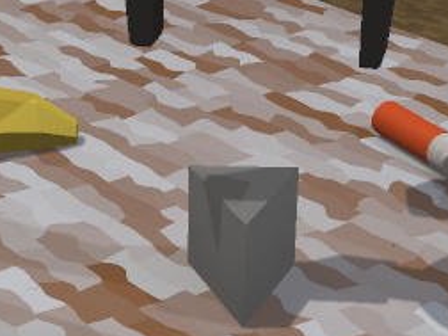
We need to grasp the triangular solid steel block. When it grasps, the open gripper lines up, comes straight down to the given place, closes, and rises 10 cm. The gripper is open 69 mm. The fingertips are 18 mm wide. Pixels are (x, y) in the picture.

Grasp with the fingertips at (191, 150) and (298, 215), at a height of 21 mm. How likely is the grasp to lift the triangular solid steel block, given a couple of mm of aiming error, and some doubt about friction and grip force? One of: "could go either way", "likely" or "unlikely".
unlikely
